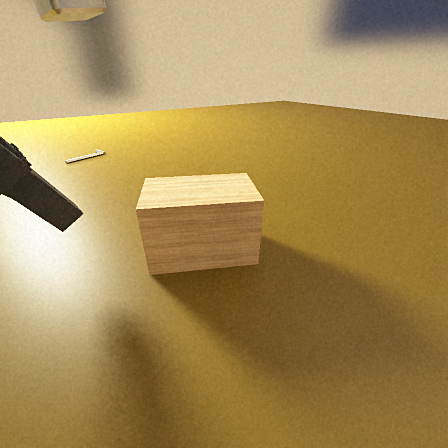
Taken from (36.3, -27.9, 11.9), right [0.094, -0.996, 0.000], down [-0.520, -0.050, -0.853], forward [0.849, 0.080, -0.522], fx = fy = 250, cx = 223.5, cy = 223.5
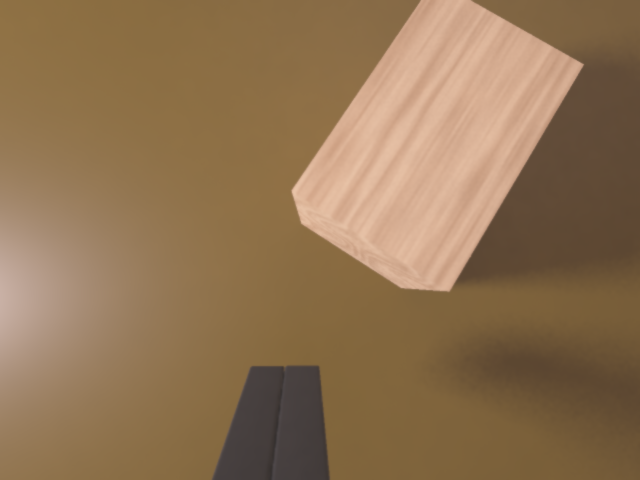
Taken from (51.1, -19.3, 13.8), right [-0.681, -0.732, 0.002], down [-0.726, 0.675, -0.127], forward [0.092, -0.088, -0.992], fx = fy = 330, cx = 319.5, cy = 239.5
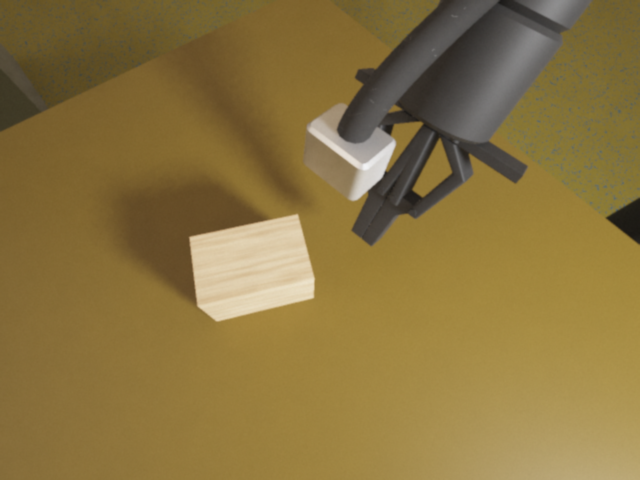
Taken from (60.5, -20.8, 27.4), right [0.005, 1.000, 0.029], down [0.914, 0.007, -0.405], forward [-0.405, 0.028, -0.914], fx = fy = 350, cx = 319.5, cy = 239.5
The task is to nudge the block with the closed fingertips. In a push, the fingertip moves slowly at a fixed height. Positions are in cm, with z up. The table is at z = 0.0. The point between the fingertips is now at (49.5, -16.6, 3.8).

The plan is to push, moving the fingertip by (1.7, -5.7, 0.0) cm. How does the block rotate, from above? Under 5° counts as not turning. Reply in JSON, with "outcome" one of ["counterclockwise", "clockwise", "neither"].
{"outcome": "neither"}

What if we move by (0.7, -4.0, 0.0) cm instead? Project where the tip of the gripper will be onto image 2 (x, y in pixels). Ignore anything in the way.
(368, 274)

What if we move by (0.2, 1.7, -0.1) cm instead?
(237, 425)

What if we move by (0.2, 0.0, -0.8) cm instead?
(283, 375)

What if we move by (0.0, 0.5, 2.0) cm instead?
(259, 433)

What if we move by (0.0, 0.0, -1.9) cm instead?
(291, 370)

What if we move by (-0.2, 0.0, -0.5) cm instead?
(293, 388)

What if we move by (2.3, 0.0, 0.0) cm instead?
(234, 329)
